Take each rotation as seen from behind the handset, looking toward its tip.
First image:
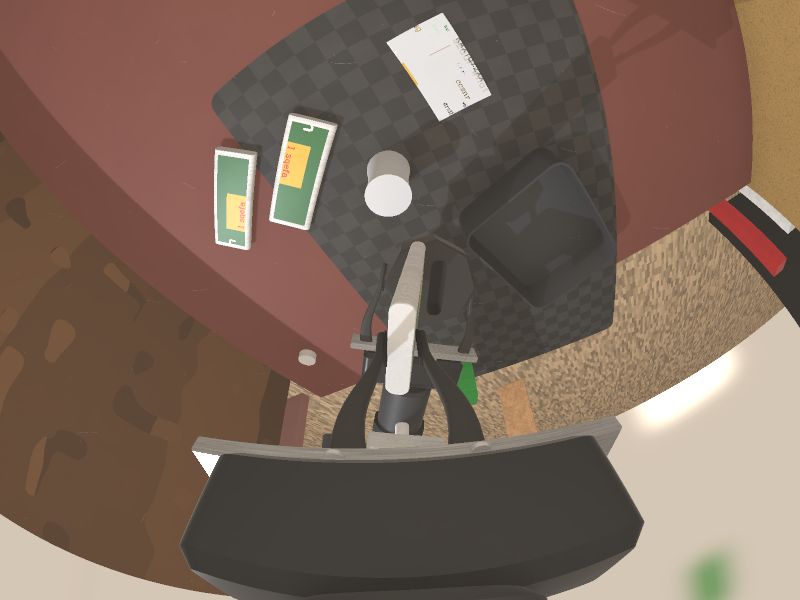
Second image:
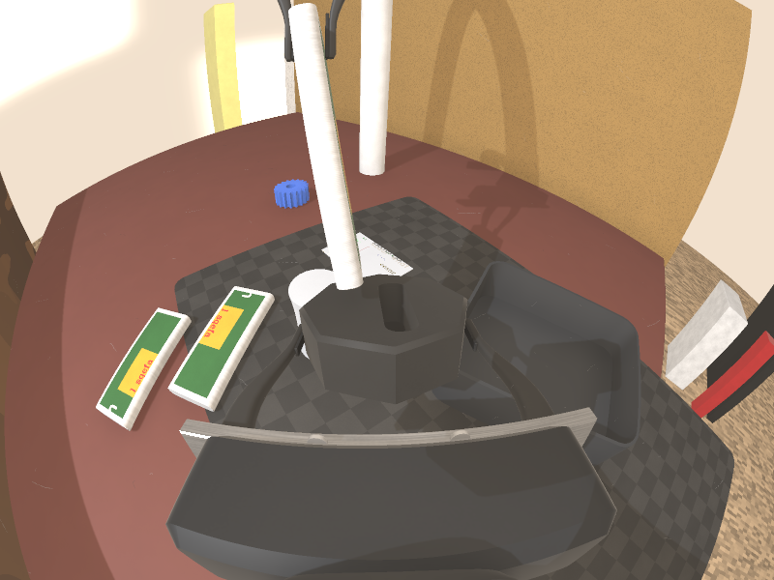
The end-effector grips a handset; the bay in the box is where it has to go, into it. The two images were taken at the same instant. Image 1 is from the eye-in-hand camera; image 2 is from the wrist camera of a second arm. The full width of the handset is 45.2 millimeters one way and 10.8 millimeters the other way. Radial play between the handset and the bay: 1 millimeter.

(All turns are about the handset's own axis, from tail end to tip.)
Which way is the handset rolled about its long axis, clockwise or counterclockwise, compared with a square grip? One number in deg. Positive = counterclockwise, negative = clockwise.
-6
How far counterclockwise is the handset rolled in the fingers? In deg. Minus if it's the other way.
-6
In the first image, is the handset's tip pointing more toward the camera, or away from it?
away
